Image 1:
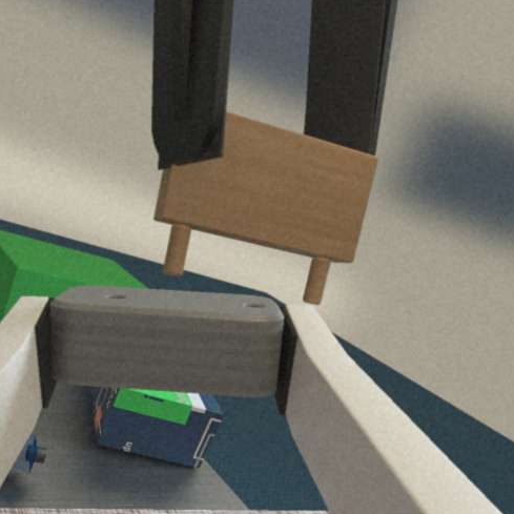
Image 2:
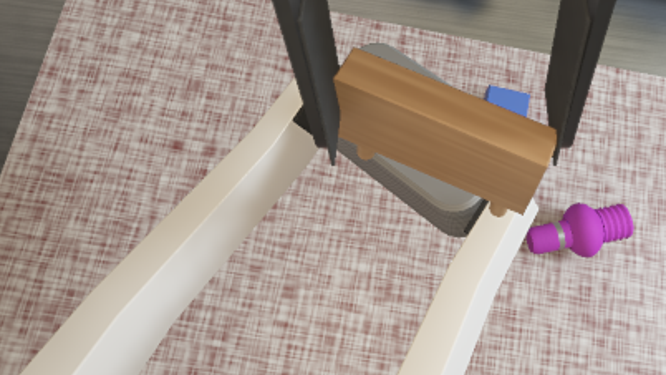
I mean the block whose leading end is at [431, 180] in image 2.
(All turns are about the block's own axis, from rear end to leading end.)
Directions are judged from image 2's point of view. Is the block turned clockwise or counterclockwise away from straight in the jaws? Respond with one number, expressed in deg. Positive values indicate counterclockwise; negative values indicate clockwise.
-23
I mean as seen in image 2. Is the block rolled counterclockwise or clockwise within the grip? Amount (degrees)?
23 degrees clockwise
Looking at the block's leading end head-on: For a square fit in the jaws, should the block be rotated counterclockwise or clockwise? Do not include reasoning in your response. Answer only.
clockwise
